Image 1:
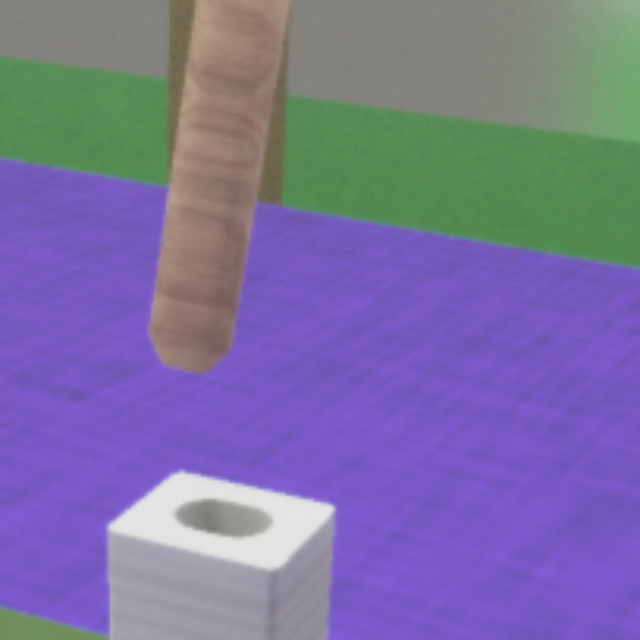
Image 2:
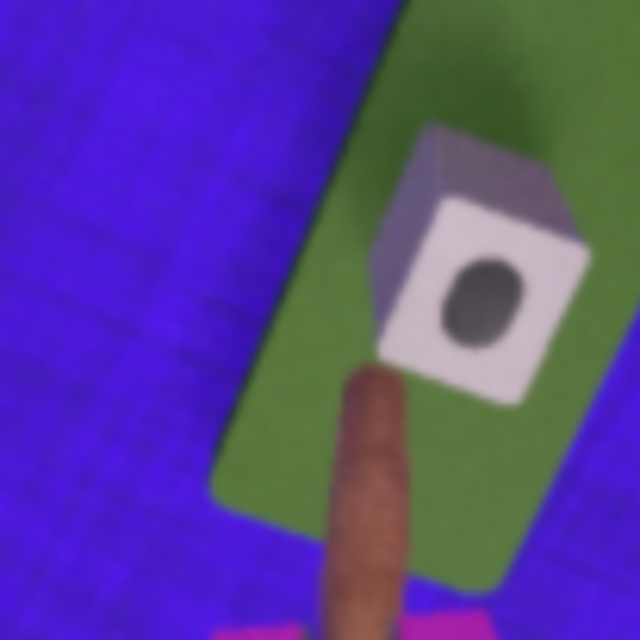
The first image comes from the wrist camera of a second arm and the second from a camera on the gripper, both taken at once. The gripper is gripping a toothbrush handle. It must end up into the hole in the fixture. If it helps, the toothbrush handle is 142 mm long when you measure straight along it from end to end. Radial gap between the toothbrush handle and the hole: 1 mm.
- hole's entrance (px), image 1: [223, 517]
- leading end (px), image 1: [186, 365]
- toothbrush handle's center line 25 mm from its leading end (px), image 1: [211, 204]
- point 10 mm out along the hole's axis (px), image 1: [225, 455]
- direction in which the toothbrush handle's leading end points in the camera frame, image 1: [-0.17, 0.91, 0.39]
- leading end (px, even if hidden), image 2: [373, 398]
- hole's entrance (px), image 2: [482, 303]
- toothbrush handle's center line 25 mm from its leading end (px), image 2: [370, 457]
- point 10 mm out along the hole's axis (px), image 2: [489, 329]
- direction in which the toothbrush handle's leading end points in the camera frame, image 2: [0.08, -0.23, 0.97]
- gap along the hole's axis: 17.5 mm
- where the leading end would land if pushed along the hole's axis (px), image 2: [369, 349]
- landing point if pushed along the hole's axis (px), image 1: [184, 469]
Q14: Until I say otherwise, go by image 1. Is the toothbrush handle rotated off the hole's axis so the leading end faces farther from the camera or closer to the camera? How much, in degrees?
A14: 3 degrees closer
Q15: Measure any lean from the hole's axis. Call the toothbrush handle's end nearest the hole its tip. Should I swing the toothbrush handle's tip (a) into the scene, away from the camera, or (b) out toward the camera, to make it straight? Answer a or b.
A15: a
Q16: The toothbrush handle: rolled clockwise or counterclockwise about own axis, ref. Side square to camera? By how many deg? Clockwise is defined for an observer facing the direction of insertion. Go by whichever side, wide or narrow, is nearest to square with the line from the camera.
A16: 10 degrees clockwise
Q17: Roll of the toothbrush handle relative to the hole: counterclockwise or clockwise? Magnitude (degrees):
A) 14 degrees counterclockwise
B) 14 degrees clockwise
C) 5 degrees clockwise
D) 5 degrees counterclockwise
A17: A
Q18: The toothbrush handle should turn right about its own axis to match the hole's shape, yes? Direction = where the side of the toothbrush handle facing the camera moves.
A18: no
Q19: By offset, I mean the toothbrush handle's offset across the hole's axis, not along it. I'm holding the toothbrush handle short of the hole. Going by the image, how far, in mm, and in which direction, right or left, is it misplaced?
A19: 6.1 mm, left
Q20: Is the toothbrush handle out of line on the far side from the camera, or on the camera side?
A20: On the far side from the camera, 17.1 mm.
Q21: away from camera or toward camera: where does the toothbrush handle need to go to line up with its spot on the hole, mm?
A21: toward camera, 17.1 mm
